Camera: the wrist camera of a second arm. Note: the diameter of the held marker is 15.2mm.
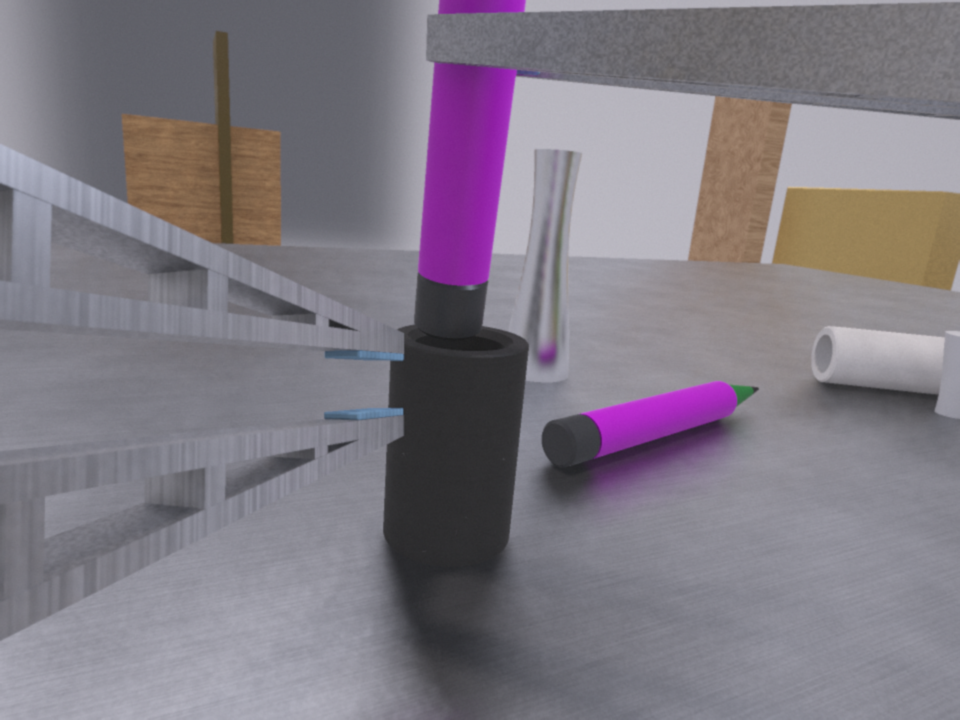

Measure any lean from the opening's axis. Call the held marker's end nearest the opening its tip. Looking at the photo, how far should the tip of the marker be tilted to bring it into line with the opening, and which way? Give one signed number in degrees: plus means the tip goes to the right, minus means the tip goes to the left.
2°
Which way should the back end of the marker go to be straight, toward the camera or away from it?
Away from the camera, by 11°.
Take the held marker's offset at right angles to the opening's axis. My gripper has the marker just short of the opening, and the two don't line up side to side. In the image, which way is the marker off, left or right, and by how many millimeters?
Left, 3 mm
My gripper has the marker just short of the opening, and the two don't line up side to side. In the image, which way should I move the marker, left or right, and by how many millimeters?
Right, 3 mm
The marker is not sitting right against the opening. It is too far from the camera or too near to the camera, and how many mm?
Too near to the camera, by 3 mm.
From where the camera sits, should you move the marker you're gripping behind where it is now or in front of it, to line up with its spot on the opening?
Behind
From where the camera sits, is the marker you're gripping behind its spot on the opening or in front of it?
In front
